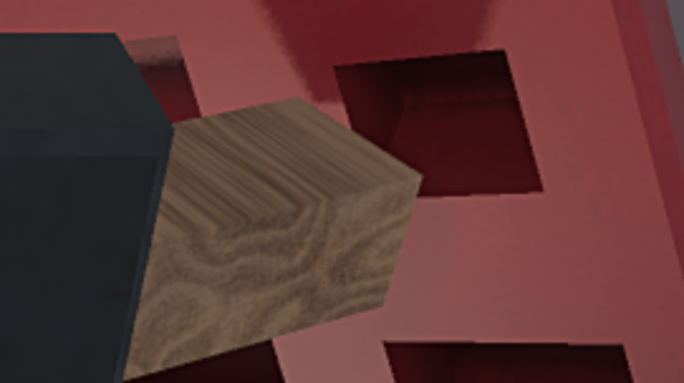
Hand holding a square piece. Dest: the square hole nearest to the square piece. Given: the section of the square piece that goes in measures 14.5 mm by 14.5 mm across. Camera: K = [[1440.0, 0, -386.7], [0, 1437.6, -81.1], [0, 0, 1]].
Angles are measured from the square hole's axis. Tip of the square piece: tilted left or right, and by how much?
Right by 34°
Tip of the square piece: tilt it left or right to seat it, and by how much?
Left by 34°
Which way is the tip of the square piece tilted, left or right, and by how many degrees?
Right, 34 degrees
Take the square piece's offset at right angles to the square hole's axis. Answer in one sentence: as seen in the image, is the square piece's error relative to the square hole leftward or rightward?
Its error is leftward.
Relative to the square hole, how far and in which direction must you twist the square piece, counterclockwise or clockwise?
Twist it 25° counterclockwise.
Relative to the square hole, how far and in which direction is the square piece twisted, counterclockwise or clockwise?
It's twisted 25° clockwise.
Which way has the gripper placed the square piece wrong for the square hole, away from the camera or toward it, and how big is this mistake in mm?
Away from the camera, 2.6 mm.
